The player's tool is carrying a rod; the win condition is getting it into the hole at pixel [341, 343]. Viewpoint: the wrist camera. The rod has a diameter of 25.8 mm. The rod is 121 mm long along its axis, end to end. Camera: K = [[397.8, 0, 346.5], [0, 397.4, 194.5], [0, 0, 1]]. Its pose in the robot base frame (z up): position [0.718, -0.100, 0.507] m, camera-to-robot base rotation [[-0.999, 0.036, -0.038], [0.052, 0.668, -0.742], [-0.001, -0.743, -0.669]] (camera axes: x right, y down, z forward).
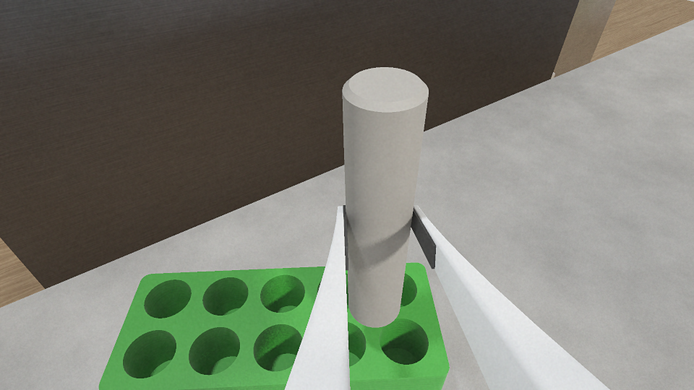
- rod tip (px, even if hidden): (374, 306)
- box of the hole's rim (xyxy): [317, 321, 366, 368]
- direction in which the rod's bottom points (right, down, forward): [0.02, 0.73, 0.68]
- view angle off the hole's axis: 28°
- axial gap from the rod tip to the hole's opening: 29.3 mm
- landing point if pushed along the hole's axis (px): (371, 335)

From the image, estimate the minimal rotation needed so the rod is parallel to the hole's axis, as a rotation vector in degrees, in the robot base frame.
[1, -1, 0]

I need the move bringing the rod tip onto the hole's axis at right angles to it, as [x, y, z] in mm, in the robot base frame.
[16.9, 3.9, 0.0]

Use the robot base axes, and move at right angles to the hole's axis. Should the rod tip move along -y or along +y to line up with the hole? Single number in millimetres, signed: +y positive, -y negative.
3.9

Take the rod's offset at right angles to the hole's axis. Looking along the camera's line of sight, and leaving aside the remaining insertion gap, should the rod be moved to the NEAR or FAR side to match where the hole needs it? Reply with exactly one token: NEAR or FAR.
NEAR

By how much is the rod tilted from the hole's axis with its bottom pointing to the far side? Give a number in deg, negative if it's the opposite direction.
1

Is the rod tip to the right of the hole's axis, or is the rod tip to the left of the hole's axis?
right

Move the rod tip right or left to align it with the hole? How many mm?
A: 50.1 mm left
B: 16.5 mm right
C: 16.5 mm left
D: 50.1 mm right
C
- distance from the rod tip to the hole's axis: 17.4 mm
